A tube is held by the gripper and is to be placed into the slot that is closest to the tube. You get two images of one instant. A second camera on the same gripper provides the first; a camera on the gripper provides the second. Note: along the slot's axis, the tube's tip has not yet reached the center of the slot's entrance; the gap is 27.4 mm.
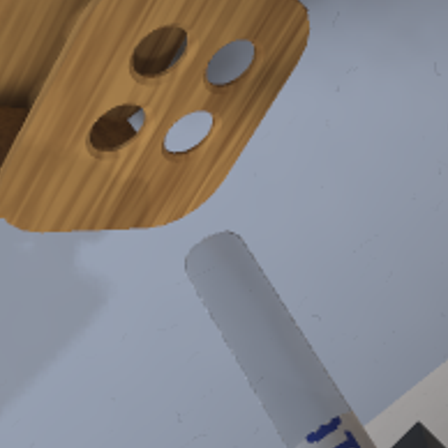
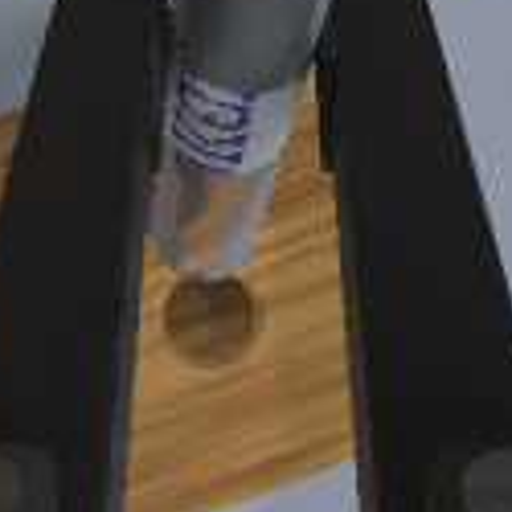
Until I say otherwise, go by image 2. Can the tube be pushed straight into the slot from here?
No. Tilt the tube's rear end 5 degrees to the left, pivoting on its tip. Shift the tube 1 mm toward the bottom of the picture. Then guide it straight in.

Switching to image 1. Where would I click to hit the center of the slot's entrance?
[121, 131]

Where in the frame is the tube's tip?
[211, 251]

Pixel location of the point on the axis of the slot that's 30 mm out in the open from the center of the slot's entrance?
[217, 263]

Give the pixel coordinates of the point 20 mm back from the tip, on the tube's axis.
[280, 364]

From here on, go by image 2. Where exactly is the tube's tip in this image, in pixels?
[202, 233]

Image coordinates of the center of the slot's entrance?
[209, 312]

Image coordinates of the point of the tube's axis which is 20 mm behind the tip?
[217, 161]

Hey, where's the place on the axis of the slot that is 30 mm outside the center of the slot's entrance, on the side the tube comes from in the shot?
[202, 233]

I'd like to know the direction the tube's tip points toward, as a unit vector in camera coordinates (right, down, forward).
[-0.08, 0.40, 0.91]

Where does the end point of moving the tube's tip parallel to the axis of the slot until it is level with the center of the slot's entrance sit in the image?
[208, 306]

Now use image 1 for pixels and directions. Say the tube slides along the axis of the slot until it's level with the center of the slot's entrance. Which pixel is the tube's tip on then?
[124, 132]

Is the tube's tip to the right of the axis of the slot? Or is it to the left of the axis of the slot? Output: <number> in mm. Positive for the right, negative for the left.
0
